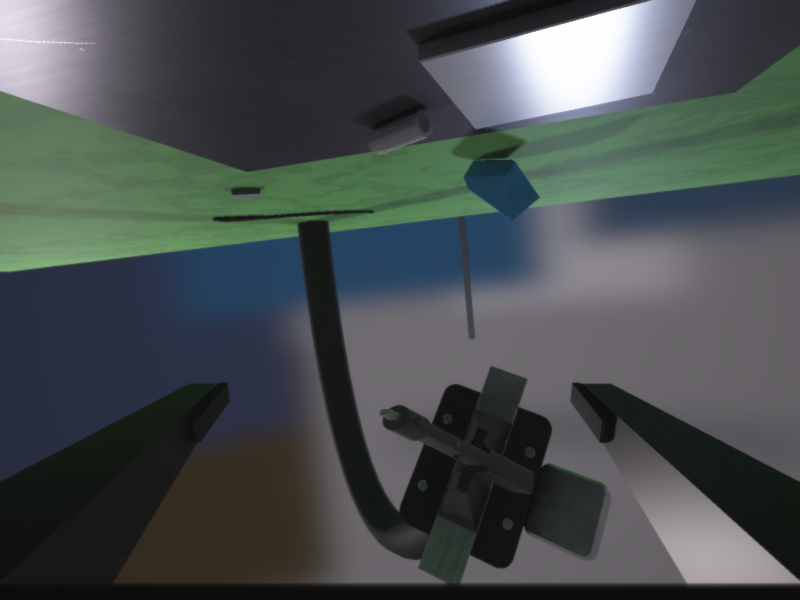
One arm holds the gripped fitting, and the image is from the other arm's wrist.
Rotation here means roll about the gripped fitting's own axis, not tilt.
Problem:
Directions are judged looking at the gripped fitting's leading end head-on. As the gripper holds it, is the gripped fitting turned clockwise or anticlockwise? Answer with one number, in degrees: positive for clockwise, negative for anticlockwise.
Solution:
-13
